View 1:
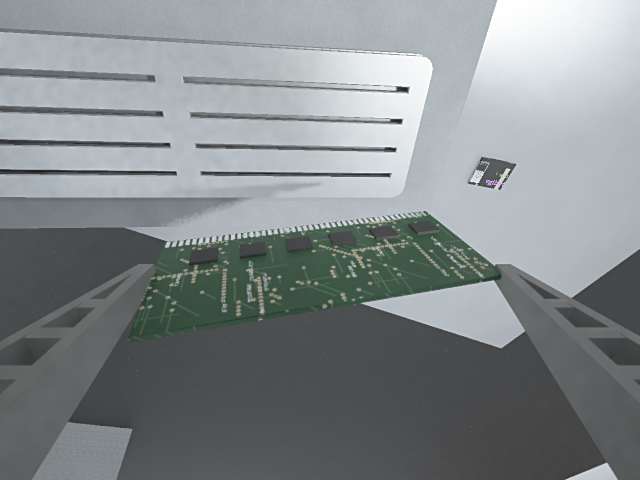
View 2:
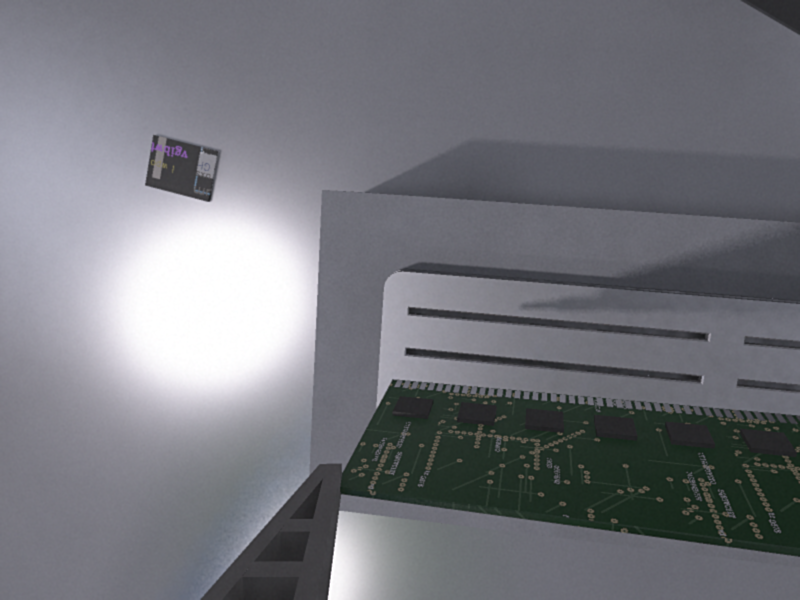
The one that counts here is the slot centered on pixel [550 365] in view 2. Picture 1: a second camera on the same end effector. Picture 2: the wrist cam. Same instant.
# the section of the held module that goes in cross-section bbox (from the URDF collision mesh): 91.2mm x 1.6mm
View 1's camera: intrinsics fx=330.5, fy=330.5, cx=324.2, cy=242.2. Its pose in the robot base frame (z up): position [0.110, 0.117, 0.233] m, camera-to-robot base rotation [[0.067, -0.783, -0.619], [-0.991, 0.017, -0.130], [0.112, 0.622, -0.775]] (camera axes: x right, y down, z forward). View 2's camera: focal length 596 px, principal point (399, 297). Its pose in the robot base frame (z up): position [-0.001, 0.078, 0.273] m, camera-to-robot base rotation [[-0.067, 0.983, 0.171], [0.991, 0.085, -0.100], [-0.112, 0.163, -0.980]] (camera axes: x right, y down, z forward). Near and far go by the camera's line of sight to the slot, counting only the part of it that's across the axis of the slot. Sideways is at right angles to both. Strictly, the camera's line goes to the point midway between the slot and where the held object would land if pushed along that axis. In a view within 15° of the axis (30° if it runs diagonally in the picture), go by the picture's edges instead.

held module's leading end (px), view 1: (305, 227)
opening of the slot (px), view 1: (299, 148)
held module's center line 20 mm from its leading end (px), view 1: (317, 256)
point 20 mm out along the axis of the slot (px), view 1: (302, 167)
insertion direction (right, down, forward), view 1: [-0.11, -0.62, 0.77]
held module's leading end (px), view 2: (587, 399)
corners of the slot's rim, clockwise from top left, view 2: (411, 349), (696, 376), (695, 382), (411, 355)
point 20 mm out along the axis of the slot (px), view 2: (560, 384)
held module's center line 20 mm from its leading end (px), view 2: (594, 448)
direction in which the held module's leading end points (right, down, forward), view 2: [0.23, -0.32, 0.92]
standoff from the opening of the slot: 52.0 mm
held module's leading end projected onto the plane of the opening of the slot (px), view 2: (555, 344)
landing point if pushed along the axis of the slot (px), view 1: (297, 162)

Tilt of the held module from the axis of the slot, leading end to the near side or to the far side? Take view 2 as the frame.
near side

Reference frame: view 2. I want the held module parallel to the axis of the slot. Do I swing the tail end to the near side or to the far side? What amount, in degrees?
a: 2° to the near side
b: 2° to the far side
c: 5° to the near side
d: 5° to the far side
c

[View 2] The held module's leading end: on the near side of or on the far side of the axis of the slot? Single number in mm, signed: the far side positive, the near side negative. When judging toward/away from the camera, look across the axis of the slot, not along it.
-5.4

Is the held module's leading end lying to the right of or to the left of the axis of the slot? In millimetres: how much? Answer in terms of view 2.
4.3 mm right

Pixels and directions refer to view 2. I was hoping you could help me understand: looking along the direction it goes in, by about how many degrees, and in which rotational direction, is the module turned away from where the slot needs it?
3° counterclockwise

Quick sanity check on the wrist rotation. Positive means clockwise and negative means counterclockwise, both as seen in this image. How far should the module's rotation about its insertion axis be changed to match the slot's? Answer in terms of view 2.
3°

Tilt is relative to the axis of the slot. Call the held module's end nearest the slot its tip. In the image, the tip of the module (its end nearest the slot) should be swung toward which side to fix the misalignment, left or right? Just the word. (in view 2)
left

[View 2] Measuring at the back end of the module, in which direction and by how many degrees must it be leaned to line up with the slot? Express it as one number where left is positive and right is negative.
-11°

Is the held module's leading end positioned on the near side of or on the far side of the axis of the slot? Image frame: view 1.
far side

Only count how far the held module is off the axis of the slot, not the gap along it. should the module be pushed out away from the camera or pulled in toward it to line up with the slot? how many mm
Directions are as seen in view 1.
pulled in toward the camera, 6.8 mm
